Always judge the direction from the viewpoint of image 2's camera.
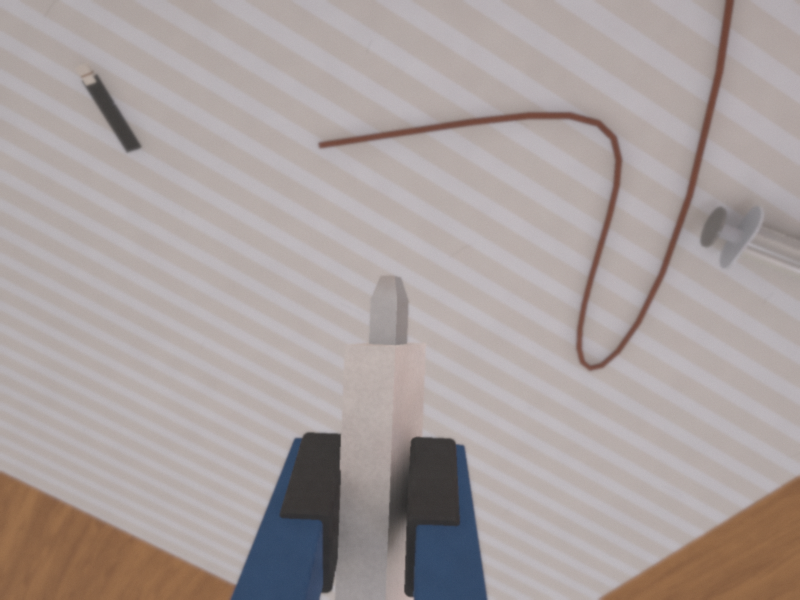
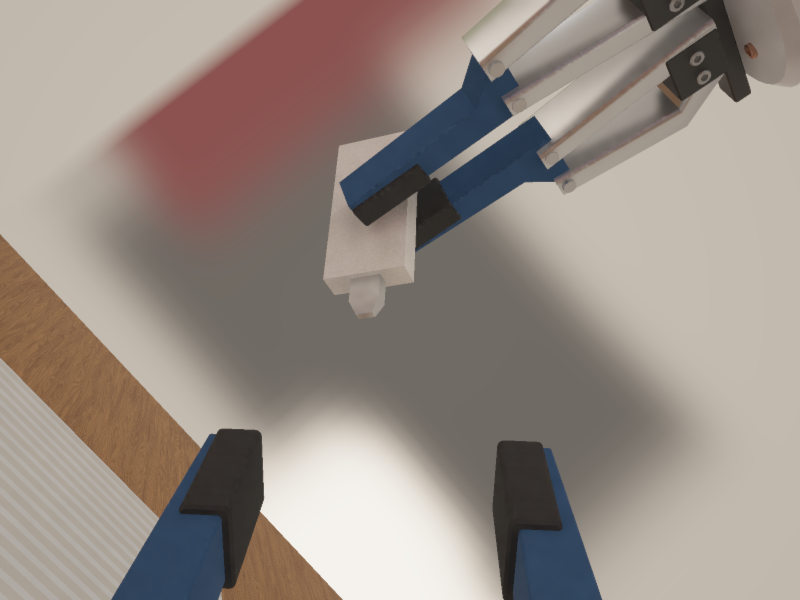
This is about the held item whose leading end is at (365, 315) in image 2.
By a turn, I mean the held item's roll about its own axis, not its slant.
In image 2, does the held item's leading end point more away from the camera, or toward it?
toward
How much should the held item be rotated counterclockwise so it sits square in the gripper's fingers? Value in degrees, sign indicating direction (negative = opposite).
12
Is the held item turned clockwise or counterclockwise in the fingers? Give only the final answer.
clockwise
